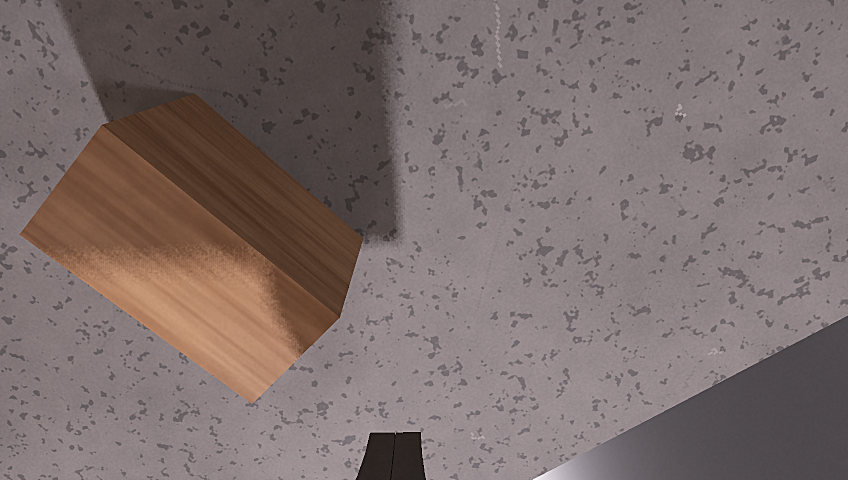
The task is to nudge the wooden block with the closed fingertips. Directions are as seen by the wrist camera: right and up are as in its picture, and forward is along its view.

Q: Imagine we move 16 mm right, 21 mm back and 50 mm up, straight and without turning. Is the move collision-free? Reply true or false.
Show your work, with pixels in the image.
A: Path of the gripper's tip: (397, 458) to (473, 247)
Height above the table: 37 mm to 39 mm
Nothing is in the way.
Answer: true
